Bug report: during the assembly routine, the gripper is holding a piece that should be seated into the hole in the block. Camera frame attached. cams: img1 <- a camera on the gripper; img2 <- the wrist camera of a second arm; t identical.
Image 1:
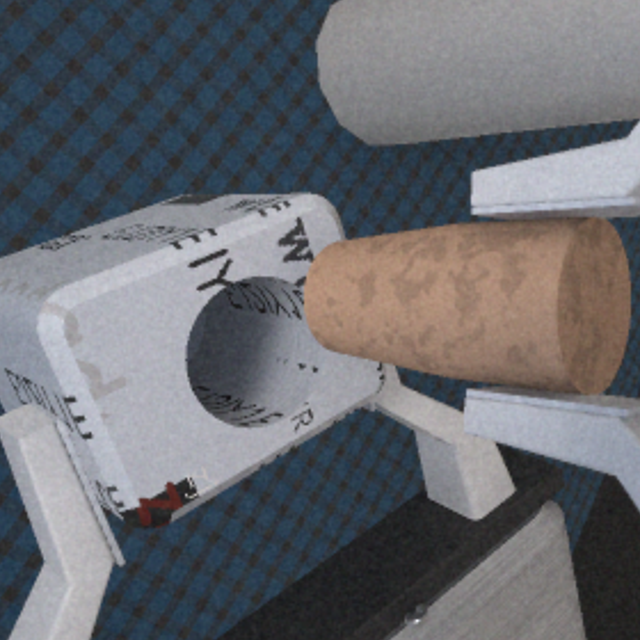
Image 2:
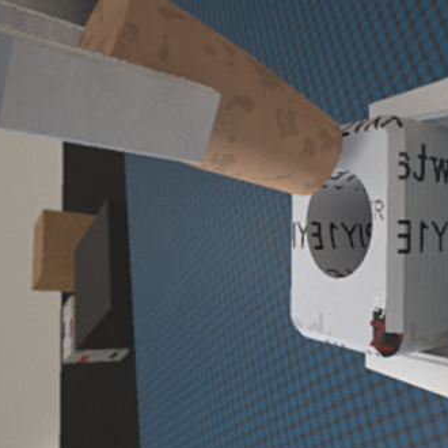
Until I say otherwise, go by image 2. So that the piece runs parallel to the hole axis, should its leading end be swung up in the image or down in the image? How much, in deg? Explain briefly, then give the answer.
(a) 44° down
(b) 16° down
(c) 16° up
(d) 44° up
Leading end at (313, 156)
30 mm back along its center line: (175, 87)
If it were straight, that would be at (163, 135)
The difference has a component of 49.4 px up in the image
At about 6.07 px/mm, that's 49.4 / 6.07 = 8.1 mm
Its tail end leans asin(8.1 / 30) = 16° that way, so its leading end points down in the image
Answer: c

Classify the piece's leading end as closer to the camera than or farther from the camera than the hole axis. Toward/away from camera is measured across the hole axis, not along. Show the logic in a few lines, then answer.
Image 2: leading end at (313, 156), hole at (336, 223)
Image 1: leading end at (343, 296), hole at (260, 352)
Let g be the gap along the axis, d the offset away from image 2's camera, and s the offset downward in image 2
s ≈ -13.5 mm
In image 2 it looks 5.2 mm out along the axis: 0.8 g + 0.6 d + 0.05 s = 5.2
In image 1 it looks 9.4 mm out along the axis: 0.49 g - 0.47 d - 0.73 s = 9.4
Solving: g = 3.7 mm, d = 4.8 mm
Answer: Farther

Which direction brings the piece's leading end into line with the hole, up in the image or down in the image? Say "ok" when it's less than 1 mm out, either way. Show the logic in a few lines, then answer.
Leading end at (313, 156), hole at (336, 223)
Gap along the axis ≈ 3.7 mm
Pushed straight in, it lands at (328, 158)
Its miss has a component of 64.3 px up in the image
Scale that way ≈ 4.77 px/mm
Offset = 64.3 / 4.77 = 13.5 mm
Answer: Down

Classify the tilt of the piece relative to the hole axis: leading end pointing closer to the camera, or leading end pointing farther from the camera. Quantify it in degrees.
2° farther
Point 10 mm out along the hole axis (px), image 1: (295, 361)
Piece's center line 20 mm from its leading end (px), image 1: (450, 300)
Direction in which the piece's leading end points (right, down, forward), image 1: [-0.87, -0.03, 0.49]
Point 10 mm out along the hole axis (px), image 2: (295, 222)
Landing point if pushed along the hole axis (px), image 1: (330, 294)

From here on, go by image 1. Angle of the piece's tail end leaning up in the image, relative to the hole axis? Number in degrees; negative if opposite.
6

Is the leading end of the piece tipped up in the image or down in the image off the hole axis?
Down
